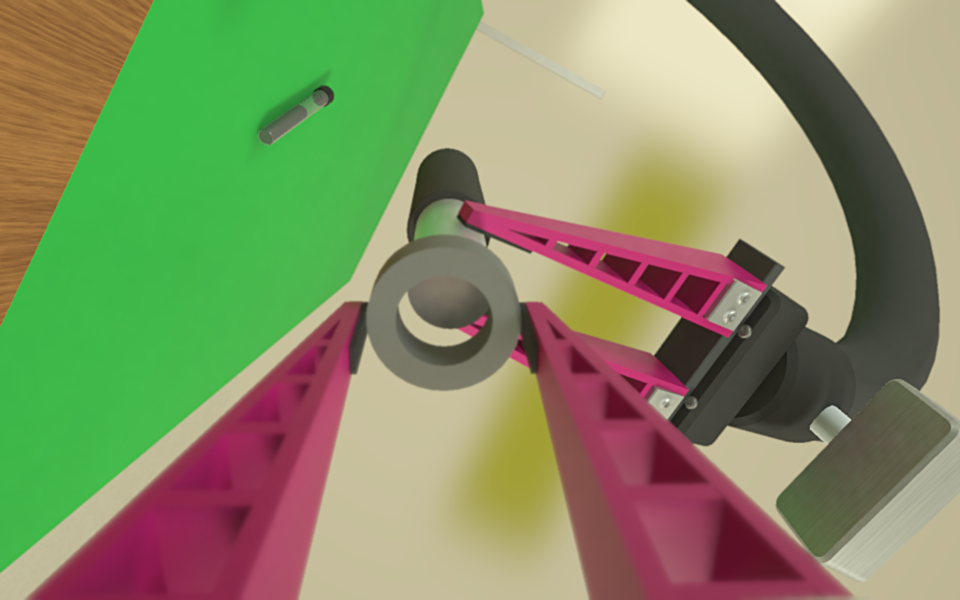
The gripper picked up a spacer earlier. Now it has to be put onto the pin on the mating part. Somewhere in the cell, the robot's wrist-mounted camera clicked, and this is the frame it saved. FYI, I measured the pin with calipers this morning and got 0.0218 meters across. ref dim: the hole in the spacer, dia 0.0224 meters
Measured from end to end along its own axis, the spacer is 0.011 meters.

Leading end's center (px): [444, 304]
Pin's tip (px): [450, 289]
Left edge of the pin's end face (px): [407, 289]
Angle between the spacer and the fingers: 0°
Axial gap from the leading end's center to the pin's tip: 4 mm
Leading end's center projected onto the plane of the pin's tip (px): [444, 298]

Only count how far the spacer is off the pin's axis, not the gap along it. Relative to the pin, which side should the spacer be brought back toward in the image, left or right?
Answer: Right

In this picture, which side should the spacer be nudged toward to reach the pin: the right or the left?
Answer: It should be nudged toward the right.

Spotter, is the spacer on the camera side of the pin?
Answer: No

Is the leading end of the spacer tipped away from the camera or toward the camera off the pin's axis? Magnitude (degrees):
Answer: 0°

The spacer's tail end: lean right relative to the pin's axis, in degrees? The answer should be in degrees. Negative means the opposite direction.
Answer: 0
